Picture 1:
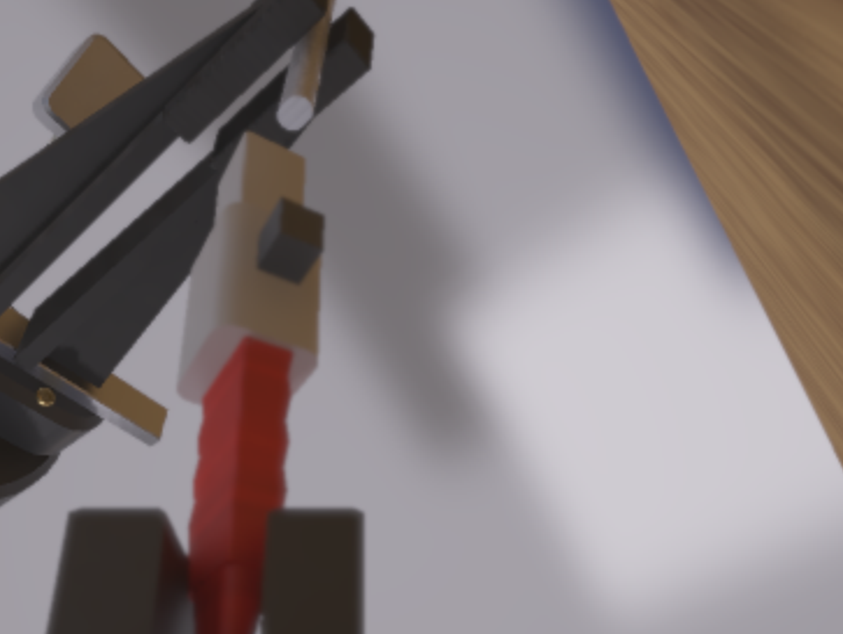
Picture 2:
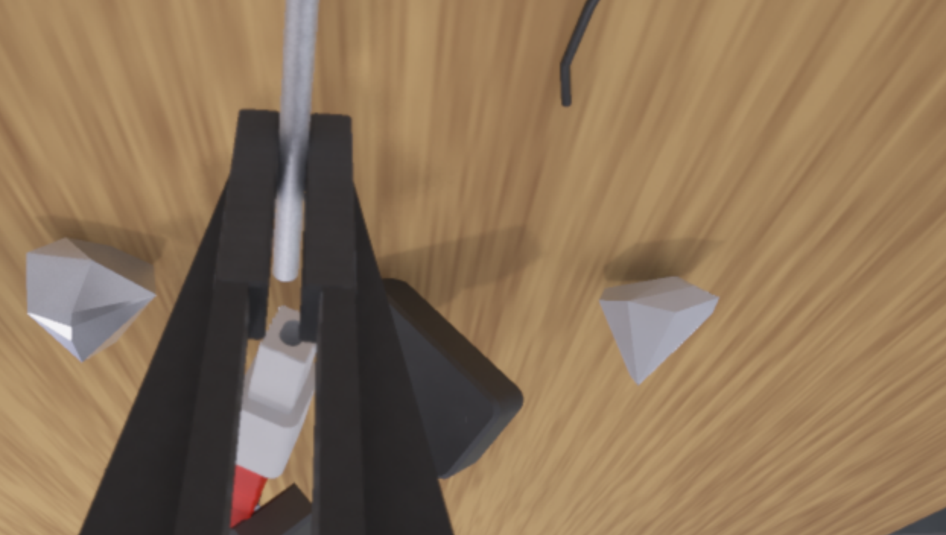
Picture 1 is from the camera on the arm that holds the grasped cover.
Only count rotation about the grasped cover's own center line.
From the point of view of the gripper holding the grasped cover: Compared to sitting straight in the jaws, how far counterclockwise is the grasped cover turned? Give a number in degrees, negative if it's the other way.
-29.4

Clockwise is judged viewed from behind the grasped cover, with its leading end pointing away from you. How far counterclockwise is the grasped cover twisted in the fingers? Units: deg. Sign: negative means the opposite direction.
-29.4

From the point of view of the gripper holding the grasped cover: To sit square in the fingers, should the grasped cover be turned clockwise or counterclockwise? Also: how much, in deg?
29.4° counterclockwise

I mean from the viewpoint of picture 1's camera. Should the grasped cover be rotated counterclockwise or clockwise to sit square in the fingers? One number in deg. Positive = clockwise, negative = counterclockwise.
-29.4
